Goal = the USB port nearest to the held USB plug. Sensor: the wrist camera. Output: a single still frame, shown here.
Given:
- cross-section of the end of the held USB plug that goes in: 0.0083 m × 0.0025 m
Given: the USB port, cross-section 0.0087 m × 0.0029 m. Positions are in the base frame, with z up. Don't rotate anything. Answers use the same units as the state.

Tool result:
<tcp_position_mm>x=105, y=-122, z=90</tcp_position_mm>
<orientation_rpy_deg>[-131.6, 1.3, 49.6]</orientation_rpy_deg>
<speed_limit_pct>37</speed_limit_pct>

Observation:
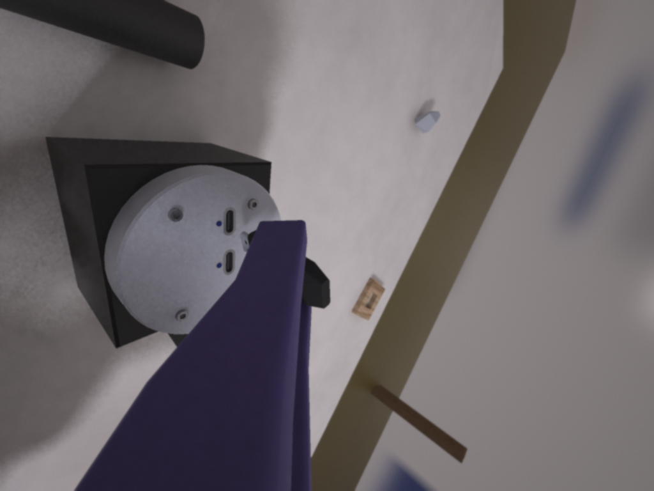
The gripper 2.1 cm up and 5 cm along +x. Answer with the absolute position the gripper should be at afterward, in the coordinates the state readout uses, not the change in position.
x=155, y=-122, z=111
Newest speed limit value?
37%
